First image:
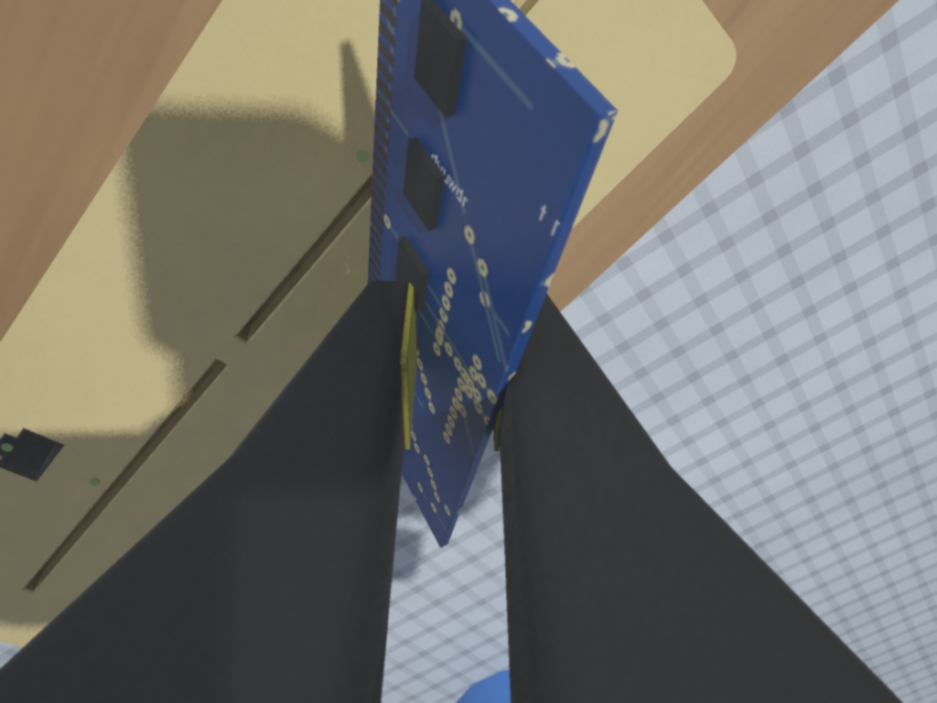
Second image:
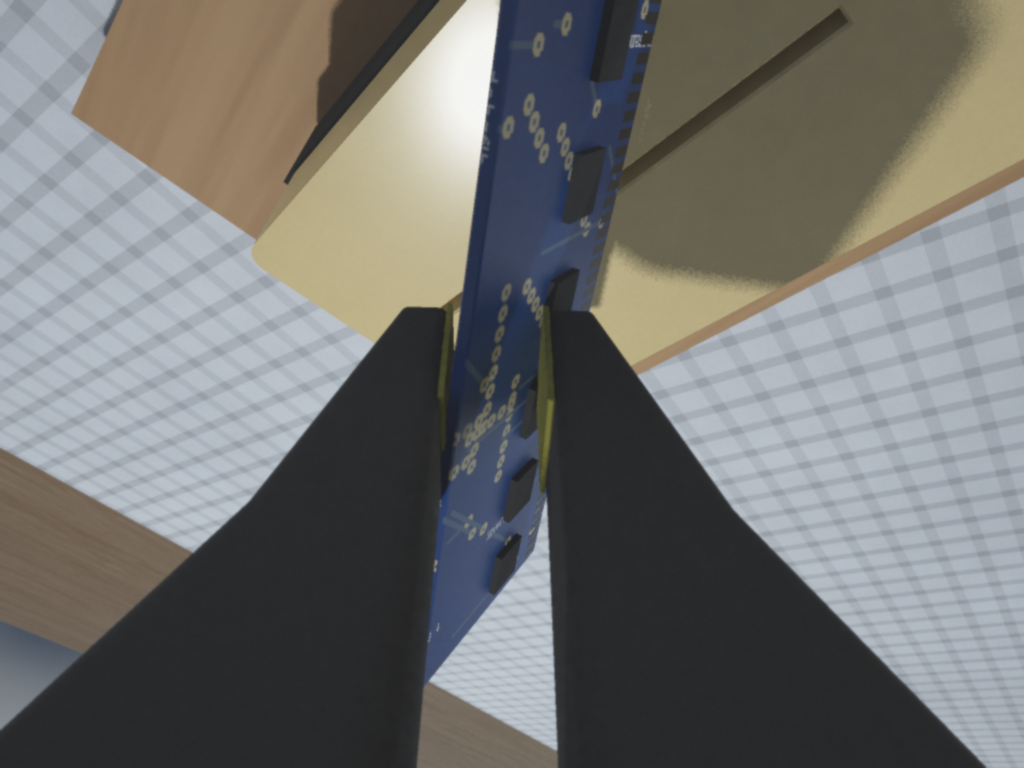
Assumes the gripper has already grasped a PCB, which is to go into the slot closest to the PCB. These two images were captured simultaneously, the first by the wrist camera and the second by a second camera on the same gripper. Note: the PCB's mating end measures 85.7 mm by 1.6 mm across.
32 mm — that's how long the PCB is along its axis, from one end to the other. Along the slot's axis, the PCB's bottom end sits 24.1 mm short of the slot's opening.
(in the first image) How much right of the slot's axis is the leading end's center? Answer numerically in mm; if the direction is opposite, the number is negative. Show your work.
Leading end at [373, 239], slot at [383, 172]
Gap along the axis ≈ 24.1 mm
Pushed straight in, it lands at [371, 176]
Its miss has a component of 12.5 px left
Scale that way ≈ 5.98 px/mm
Offset = 12.5 / 5.98 = 2.1 mm
So: -2.1
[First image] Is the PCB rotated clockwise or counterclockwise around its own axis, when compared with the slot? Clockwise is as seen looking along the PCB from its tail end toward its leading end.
counterclockwise
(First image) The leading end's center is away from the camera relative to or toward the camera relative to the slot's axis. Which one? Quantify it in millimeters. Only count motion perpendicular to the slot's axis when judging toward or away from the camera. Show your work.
The first image: leading end at [373, 239], slot at [383, 172]
The second image: leading end at [582, 317], slot at [580, 211]
Let g be the gap along the axis, d the offset away from the first image's camera, and s the offset to the right in the first image
s ≈ -2.1 mm
In the first image it looks 8.9 mm out along the axis: 0.35 g + 0.94 d + 0.02 s = 8.9
In the second image it looks 13.8 mm out along the axis: 0.6 g - 0.8 d + 0.01 s = 13.8
Solving: g = 23.9 mm, d = 0.6 mm
So: away, 0.6 mm
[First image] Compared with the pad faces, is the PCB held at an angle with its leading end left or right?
left
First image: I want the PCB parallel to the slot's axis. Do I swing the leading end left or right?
right
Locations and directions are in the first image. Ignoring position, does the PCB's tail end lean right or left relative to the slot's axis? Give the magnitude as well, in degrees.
right, 22°
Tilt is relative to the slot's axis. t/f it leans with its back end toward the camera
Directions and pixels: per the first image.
false
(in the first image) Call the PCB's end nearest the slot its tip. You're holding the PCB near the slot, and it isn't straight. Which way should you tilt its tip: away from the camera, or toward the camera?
away
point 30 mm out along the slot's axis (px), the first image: [390, 254]
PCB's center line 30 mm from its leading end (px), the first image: [479, 412]
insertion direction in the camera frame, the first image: [-0.14, -0.58, 0.80]
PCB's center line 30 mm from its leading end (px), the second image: [464, 409]
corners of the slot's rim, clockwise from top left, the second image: [417, 325], [828, 17], [838, 31], [426, 332]
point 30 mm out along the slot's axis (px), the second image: [563, 350]
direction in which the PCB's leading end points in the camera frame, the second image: [0.48, -0.39, 0.79]
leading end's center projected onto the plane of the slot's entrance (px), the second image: [593, 210]
